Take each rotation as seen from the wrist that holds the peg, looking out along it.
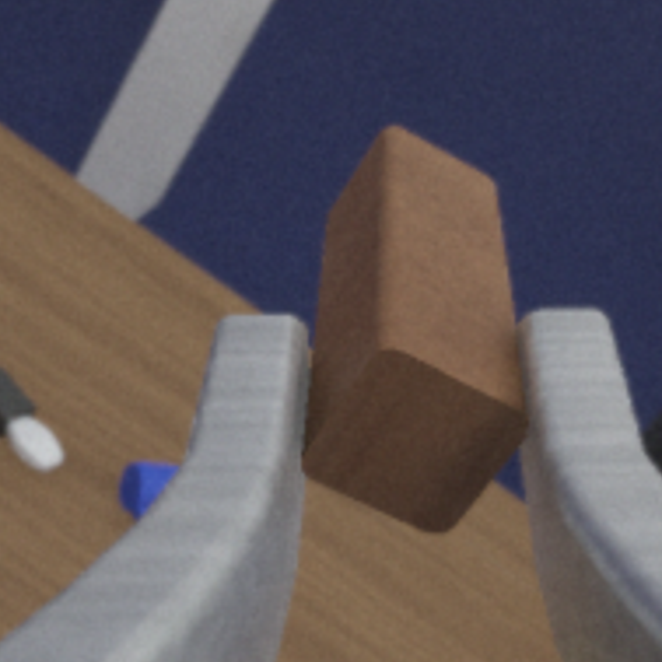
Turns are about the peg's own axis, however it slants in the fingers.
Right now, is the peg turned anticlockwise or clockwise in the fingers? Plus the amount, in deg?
clockwise, 32°
